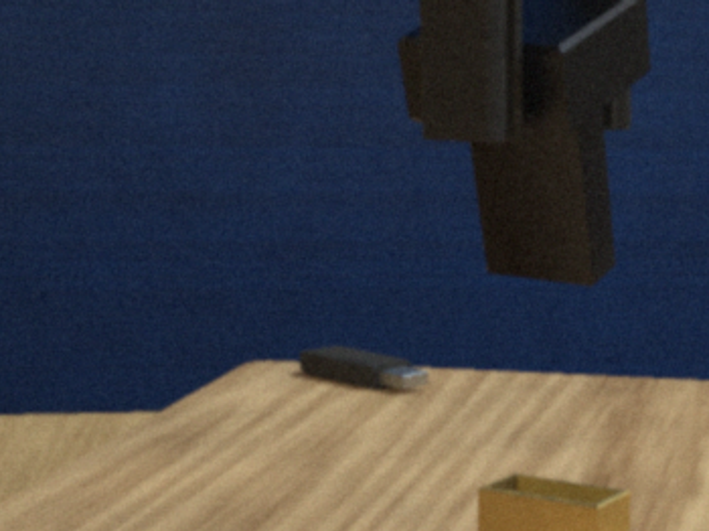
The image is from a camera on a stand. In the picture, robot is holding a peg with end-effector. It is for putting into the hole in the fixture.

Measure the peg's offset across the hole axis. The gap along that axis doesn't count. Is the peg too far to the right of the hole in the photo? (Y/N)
N

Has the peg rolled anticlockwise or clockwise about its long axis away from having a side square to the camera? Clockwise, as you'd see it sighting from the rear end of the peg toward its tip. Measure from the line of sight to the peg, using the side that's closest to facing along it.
clockwise

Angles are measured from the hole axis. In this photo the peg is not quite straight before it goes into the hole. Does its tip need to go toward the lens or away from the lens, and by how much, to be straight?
Toward the lens, 16°

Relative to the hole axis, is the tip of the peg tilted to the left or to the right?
right

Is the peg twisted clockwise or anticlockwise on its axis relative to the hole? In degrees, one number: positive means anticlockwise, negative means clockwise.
0

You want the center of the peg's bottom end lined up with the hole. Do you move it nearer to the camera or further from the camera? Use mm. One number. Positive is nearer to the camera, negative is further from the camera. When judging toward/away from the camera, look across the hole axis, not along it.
9.5

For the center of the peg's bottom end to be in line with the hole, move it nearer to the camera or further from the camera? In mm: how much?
nearer, 9.5 mm
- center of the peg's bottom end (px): x=551, y=268
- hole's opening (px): x=554, y=489
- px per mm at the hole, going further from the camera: 1.2

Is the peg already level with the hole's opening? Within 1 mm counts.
no
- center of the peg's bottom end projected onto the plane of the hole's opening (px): x=549, y=477
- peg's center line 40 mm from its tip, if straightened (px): x=553, y=56
